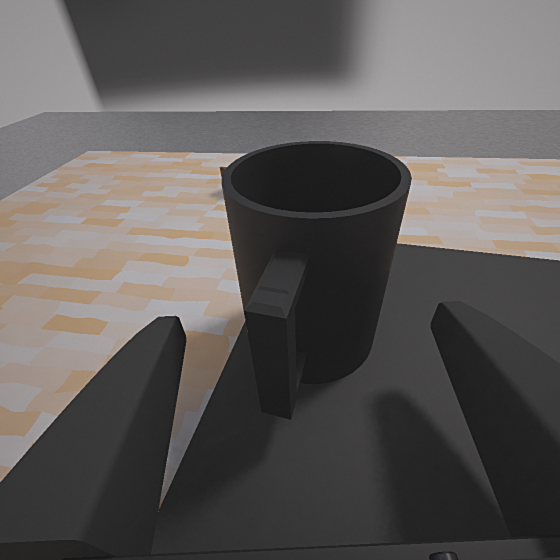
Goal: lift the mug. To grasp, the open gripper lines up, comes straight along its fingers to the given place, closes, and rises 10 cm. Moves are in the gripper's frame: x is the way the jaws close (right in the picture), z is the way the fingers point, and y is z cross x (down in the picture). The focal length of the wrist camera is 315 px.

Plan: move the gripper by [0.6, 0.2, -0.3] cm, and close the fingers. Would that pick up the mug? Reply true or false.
true

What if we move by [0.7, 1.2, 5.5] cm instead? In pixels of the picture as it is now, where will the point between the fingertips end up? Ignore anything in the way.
[310, 262]

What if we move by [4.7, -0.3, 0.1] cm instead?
[422, 307]
